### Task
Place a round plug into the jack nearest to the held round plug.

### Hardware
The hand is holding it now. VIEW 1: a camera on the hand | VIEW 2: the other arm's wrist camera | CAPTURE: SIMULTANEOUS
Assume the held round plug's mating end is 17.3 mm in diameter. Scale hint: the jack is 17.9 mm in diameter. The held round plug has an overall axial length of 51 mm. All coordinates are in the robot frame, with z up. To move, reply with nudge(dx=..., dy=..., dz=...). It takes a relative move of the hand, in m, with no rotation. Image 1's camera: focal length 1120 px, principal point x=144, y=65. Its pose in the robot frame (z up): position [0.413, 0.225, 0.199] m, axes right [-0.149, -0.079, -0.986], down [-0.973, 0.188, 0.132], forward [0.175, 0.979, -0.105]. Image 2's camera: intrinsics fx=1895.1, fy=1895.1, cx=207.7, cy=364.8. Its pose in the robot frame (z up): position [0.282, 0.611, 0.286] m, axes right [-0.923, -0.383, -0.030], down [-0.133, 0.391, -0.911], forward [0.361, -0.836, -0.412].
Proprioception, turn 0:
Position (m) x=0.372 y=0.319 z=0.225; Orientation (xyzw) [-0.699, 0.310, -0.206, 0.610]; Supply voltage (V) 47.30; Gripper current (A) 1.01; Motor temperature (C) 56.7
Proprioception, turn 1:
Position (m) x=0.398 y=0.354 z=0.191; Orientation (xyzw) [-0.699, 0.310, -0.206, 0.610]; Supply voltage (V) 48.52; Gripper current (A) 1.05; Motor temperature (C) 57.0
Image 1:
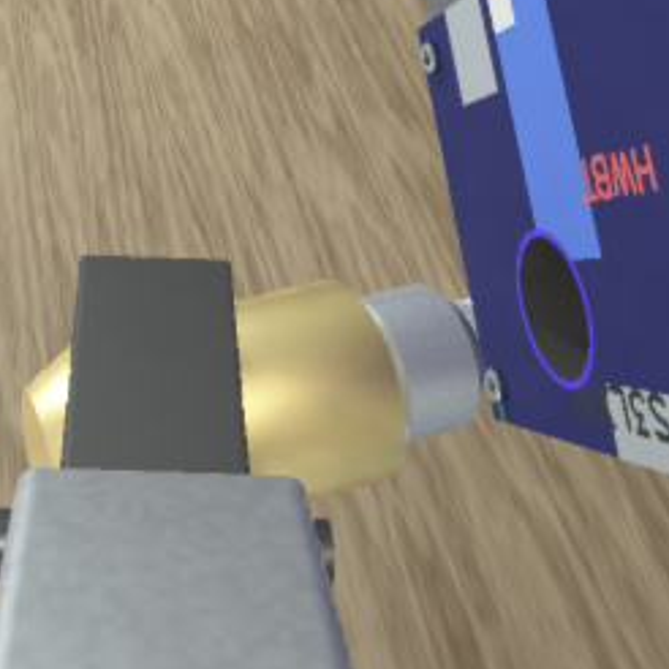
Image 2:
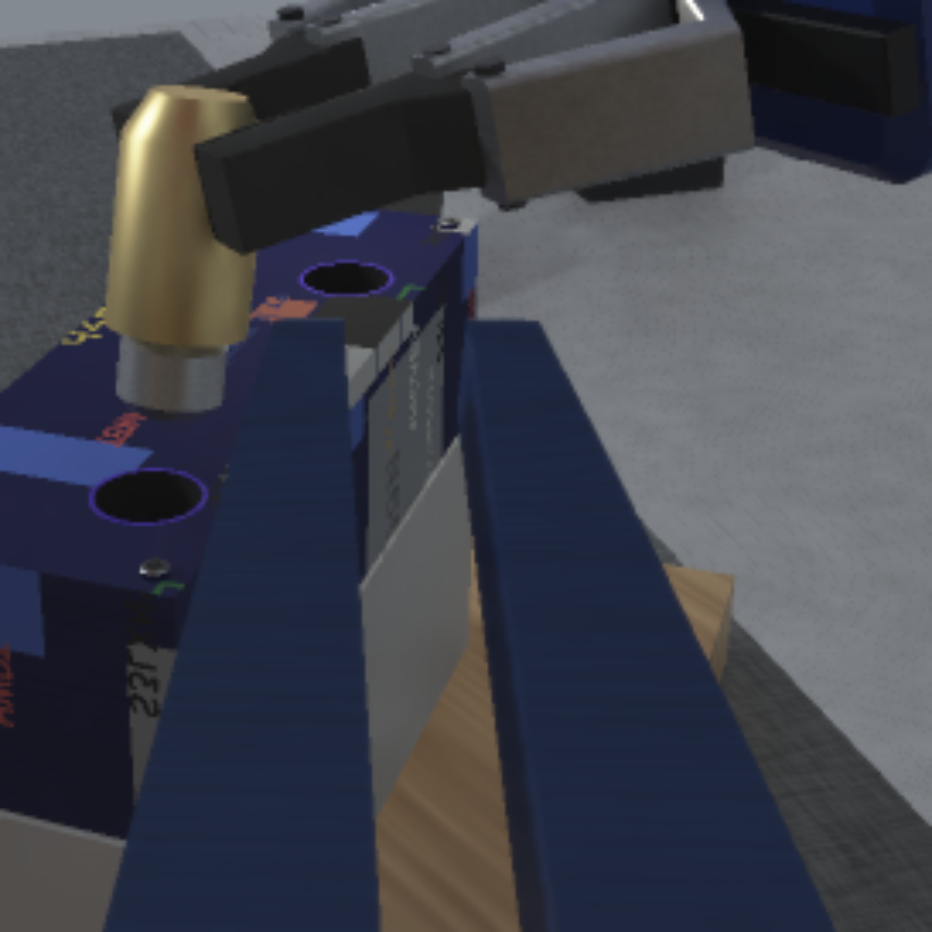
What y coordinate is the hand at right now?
0.354 m
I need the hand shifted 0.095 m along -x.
nudge(dx=-0.095, dy=0.000, dz=0.000)
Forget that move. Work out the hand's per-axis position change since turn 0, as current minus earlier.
x=0.026 y=0.035 z=-0.034
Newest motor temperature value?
57.0 C
